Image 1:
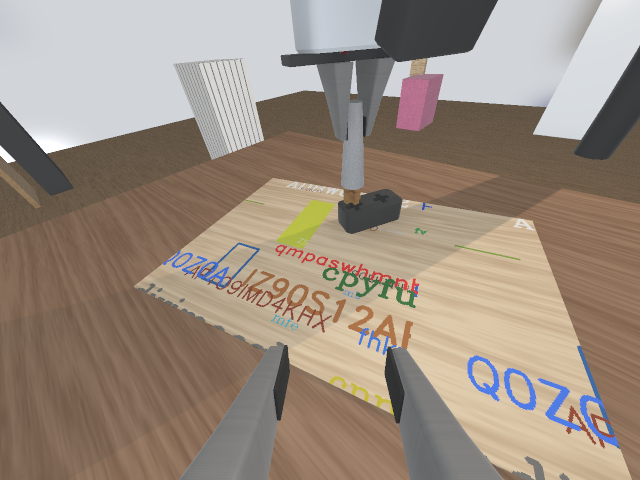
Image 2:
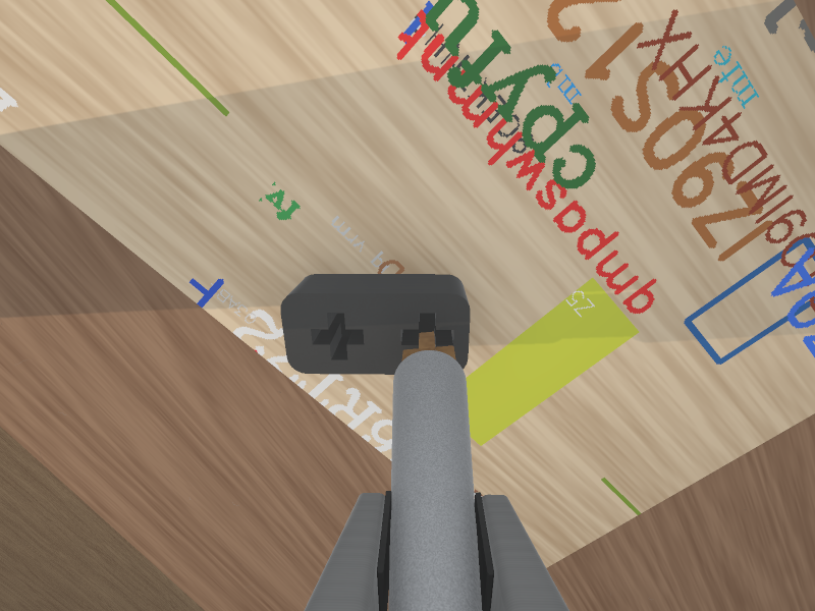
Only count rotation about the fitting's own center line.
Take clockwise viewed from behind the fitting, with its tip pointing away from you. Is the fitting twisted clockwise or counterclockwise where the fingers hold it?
Counterclockwise
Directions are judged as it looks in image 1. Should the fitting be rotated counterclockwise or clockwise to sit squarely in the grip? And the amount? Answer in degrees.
Clockwise, 5.9°
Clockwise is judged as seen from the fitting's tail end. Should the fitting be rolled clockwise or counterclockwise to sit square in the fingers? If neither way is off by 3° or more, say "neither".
Clockwise
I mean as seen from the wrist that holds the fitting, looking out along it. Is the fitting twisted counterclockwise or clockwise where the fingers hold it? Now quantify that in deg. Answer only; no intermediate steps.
Counterclockwise, 5.9°
